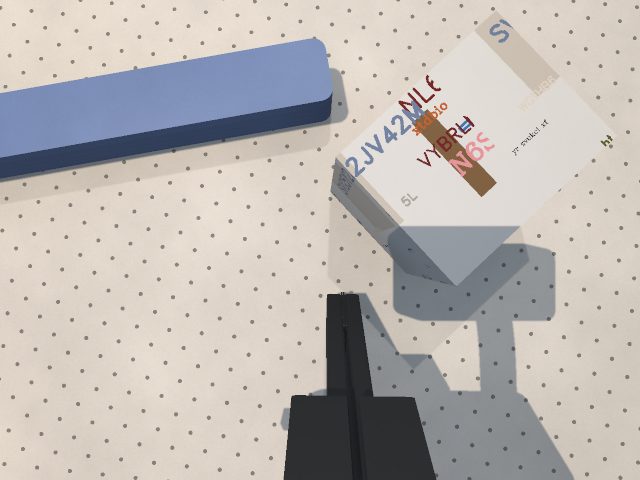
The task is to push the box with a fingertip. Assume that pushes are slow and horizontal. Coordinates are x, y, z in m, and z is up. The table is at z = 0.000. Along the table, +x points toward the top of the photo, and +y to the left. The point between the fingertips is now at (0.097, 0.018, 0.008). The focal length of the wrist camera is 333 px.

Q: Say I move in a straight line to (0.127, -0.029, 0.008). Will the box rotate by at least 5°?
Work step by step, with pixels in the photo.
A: The push goes from (341, 310) to (444, 245).
In the photo, it goes mostly right.
The center of mass is at (441, 170). Projected to the push's height, it's at (424, 181).
The push's line passes below the center of mass.
Pushing right, below the center of mass, turns it counterclockwise.
Answer: Yes

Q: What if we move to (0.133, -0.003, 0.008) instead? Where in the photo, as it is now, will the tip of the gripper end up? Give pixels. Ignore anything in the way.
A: (386, 232)
